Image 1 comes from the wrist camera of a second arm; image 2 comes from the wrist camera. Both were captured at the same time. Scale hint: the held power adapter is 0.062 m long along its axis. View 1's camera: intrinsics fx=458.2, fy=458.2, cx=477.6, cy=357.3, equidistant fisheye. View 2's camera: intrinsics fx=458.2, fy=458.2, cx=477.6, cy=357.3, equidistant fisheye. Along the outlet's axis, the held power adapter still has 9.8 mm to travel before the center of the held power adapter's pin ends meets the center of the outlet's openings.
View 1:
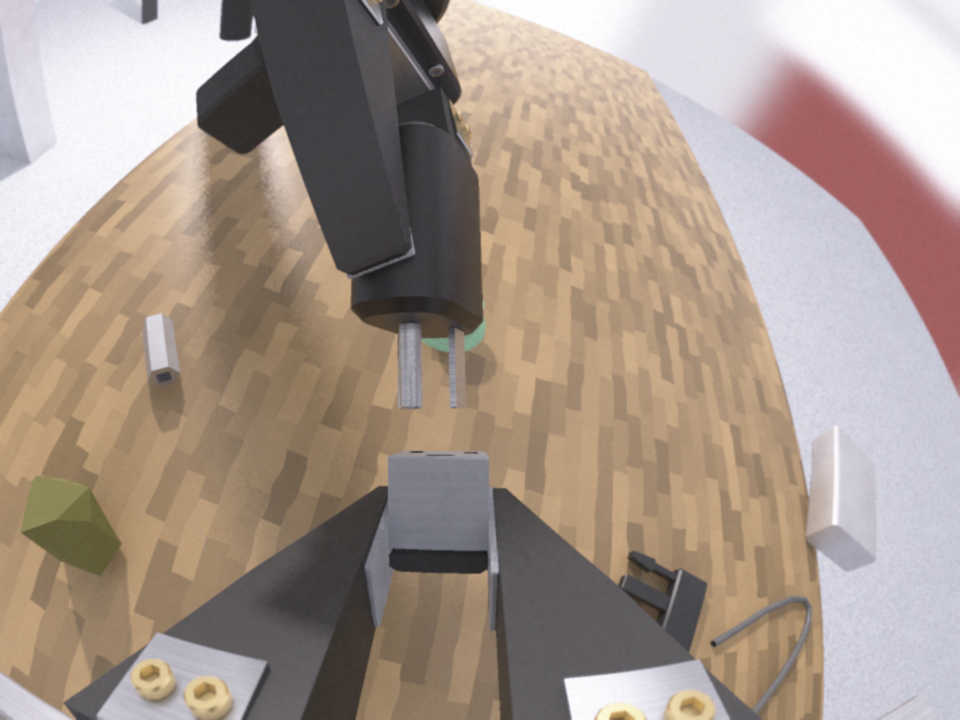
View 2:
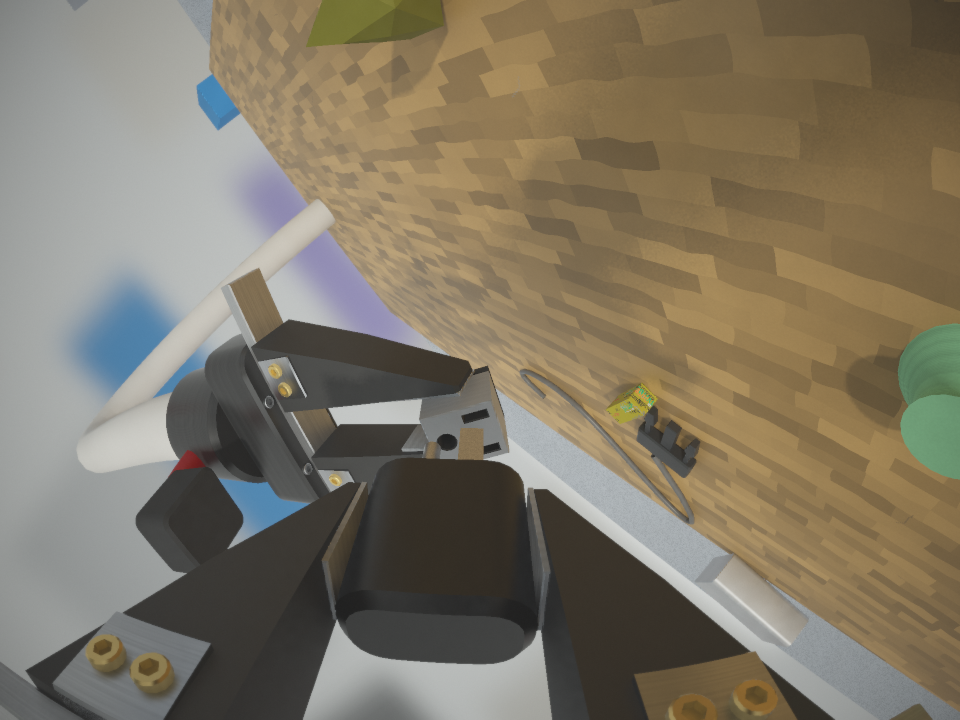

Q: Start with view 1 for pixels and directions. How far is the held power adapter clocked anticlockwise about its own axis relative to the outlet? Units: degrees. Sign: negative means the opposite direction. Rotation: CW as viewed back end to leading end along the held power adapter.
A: -18.1
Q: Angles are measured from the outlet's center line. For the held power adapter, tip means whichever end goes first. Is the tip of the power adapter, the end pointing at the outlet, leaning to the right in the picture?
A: Yes
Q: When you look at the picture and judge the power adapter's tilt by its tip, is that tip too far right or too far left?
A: The tip is too far right.
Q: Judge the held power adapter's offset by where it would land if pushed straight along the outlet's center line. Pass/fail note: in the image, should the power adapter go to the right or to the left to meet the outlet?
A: To the right
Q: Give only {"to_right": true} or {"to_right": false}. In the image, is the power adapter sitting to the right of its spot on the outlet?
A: {"to_right": false}
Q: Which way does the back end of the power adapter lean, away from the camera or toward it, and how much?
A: Toward the camera, 1.8 degrees.
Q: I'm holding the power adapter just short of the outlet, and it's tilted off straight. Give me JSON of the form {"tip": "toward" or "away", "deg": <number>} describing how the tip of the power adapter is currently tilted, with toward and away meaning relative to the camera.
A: {"tip": "away", "deg": 1.8}
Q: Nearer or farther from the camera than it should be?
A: nearer
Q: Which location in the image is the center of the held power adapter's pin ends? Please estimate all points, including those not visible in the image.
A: [423, 409]
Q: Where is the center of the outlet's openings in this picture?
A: [442, 453]
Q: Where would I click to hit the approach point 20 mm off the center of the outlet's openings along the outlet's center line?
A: [443, 364]
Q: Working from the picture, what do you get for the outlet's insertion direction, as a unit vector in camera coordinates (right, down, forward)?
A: [-0.01, 0.99, -0.15]
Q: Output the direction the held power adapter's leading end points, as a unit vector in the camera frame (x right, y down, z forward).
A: [0.03, 0.99, -0.12]
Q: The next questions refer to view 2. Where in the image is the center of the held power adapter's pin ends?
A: [453, 448]
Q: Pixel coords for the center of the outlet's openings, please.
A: [465, 437]
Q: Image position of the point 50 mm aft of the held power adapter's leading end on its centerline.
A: [439, 591]
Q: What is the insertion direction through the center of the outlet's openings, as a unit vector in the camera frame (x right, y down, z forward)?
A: [-0.03, -0.42, 0.91]
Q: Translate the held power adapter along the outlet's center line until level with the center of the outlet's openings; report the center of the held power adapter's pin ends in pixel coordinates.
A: [454, 428]
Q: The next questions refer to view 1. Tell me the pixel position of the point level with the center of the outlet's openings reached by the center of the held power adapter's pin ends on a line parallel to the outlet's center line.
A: [422, 453]
